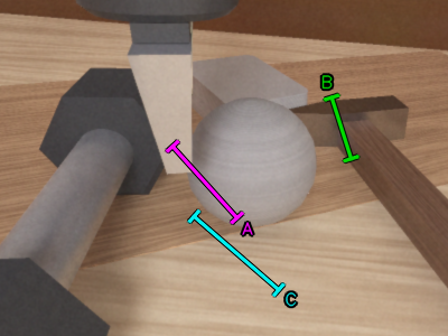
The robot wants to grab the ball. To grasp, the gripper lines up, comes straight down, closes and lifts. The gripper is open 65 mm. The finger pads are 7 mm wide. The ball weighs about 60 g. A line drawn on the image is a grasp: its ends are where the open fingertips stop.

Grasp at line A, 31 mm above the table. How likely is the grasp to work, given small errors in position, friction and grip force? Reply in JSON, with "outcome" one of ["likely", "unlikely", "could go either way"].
{"outcome": "unlikely"}
